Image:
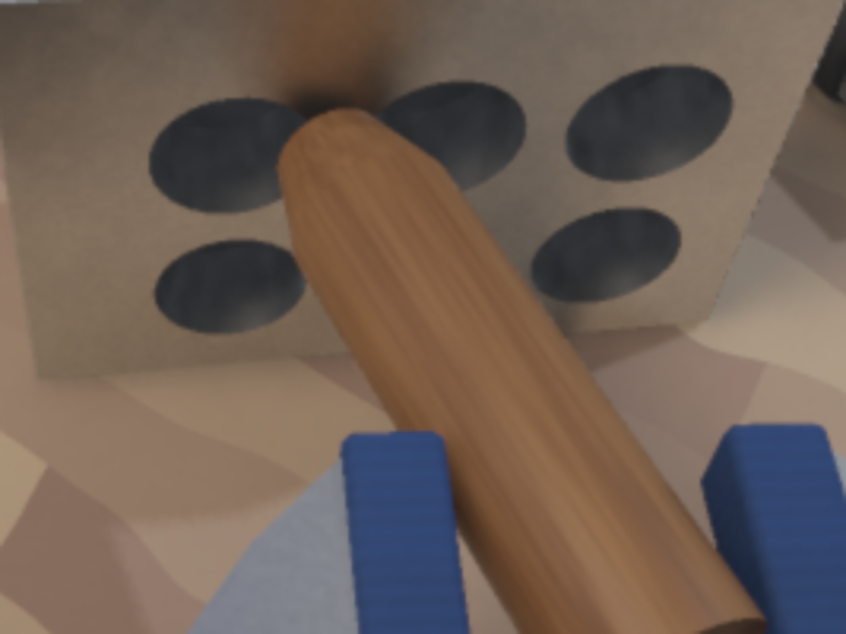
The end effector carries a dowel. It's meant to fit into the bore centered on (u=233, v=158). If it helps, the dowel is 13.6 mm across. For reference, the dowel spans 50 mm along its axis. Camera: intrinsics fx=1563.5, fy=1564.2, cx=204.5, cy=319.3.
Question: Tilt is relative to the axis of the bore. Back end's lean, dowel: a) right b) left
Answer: a

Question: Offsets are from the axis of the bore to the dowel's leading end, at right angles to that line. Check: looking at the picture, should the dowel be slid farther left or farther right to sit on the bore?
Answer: Farther left

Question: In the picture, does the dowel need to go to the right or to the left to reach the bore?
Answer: It needs to go to the left.

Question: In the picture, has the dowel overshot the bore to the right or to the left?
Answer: It has overshot to the right.
